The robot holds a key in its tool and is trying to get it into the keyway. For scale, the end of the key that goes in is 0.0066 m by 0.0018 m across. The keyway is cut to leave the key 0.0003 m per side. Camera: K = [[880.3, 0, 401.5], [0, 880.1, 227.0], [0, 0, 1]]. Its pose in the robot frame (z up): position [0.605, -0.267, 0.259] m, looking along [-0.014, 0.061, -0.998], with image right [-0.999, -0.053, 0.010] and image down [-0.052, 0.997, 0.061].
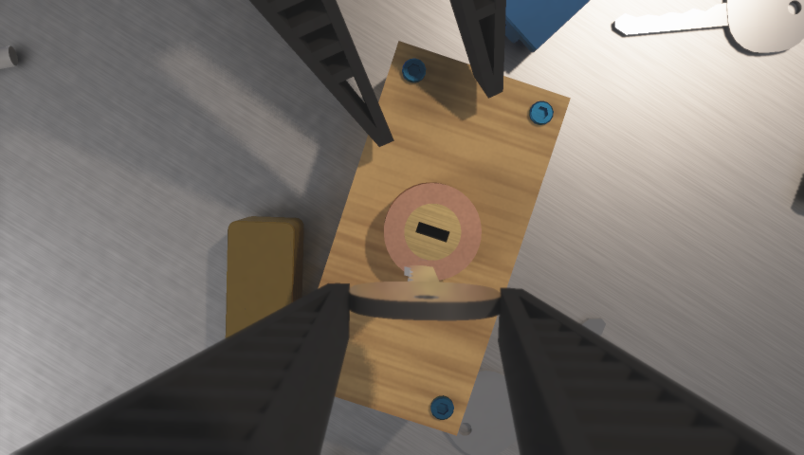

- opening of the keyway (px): [432, 232]
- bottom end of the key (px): [416, 269]
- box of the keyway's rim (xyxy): [415, 221, 450, 242]
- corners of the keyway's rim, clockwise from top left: [418, 221], [450, 231], [446, 242], [415, 232]
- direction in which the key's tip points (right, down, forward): [-0.01, -0.06, 1.00]
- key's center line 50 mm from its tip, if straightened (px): [425, 304]
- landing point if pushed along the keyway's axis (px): [416, 266]
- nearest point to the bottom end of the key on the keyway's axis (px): [434, 234]
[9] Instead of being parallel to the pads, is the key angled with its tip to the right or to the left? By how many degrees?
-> left, 2 degrees
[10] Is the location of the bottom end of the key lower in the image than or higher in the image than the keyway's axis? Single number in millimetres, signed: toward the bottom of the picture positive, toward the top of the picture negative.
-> 8
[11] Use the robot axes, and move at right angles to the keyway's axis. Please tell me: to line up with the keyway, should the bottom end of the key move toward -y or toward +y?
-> -y
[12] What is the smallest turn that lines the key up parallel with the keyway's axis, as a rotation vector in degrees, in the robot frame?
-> [0, 0, 0]
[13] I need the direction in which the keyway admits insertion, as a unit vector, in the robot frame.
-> [0.00, 0.00, -1.00]
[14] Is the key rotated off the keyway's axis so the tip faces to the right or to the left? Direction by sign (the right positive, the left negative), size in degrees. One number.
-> 0
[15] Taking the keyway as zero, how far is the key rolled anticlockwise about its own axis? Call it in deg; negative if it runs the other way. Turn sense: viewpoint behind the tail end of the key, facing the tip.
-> 17
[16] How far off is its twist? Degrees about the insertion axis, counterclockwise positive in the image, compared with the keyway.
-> +17
